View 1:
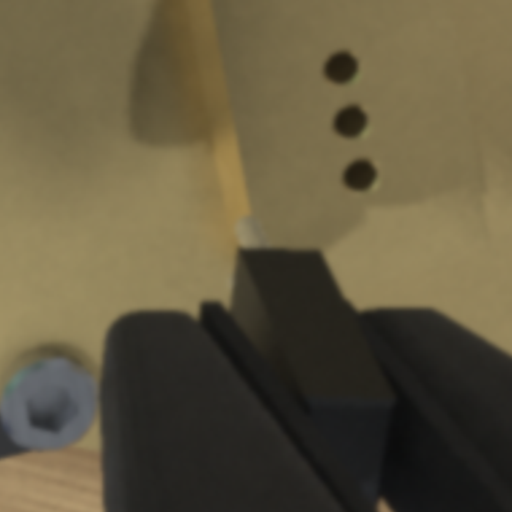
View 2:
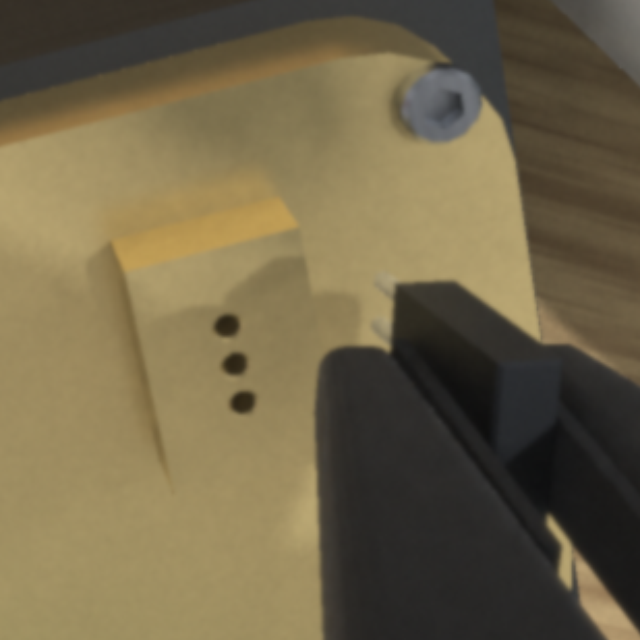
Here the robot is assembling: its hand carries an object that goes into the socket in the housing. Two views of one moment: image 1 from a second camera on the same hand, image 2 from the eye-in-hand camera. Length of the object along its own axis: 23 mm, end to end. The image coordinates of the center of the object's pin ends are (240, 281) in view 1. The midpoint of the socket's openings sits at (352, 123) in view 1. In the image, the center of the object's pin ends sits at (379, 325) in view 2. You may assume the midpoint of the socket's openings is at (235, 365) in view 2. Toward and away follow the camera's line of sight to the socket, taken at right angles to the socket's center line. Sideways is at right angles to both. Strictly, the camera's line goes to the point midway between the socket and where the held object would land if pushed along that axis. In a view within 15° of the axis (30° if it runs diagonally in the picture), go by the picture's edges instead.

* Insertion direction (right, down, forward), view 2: [-0.08, -0.35, 0.93]
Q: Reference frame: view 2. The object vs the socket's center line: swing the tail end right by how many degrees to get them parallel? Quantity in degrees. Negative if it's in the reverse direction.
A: -7.9
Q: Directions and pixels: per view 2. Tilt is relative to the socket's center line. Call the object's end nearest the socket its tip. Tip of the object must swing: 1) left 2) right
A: 2
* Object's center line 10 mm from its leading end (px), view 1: (278, 367)
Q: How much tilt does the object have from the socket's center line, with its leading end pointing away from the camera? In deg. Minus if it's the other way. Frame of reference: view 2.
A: 2.6
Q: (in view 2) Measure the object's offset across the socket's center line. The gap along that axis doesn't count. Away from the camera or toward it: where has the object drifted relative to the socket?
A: Toward it
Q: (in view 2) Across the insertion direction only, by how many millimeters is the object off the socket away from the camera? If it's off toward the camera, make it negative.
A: -1 mm
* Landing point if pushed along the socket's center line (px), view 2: (350, 283)
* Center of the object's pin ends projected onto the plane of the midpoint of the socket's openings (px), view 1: (202, 235)
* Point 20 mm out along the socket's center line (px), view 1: (484, 243)
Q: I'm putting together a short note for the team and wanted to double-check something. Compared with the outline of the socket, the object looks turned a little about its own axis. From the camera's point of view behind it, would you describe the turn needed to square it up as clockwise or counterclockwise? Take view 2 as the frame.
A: Counterclockwise
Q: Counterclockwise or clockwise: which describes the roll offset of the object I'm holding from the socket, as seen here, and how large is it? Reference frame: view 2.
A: Clockwise, 15.1°.
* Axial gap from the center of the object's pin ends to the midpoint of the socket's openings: 7 mm
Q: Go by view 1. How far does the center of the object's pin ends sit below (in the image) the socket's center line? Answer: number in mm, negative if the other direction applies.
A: 7
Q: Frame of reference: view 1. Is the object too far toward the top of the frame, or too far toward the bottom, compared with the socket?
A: Too far toward the bottom
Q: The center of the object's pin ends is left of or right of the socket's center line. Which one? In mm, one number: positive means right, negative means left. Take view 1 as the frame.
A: -9
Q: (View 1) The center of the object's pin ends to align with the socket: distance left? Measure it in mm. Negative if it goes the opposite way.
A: -9
